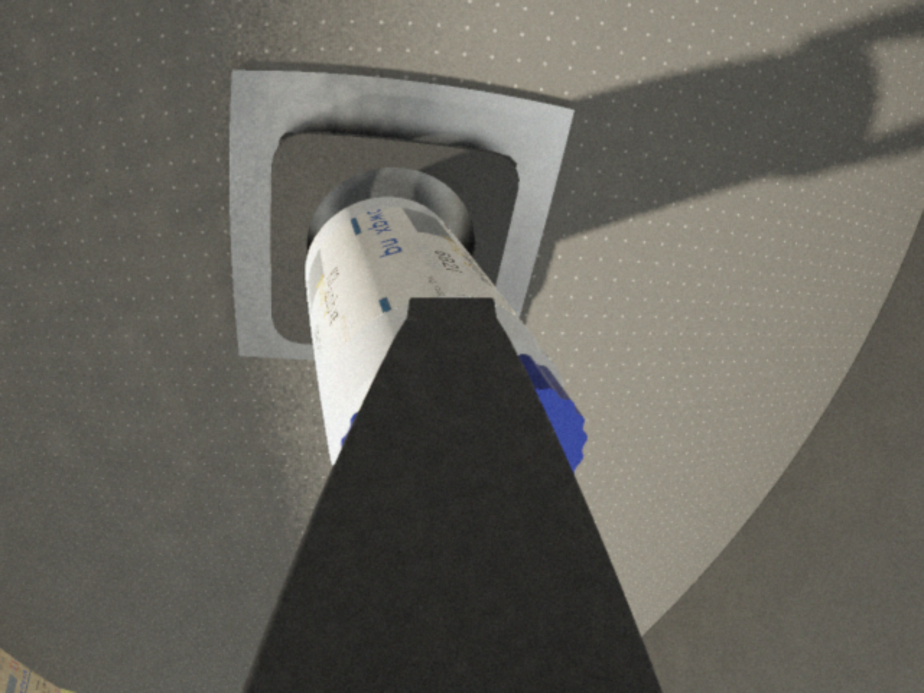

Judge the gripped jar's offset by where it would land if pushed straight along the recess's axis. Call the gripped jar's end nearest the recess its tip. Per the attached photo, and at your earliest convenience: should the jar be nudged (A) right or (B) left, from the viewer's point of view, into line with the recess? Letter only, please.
A

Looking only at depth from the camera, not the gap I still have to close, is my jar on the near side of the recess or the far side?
It's on the far side.

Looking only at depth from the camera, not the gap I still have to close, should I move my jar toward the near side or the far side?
Toward the near side.

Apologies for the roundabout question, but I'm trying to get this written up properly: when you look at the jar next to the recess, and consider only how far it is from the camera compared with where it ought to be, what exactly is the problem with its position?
It's too far from the camera

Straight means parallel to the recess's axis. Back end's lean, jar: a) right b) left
a

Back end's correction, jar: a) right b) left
b
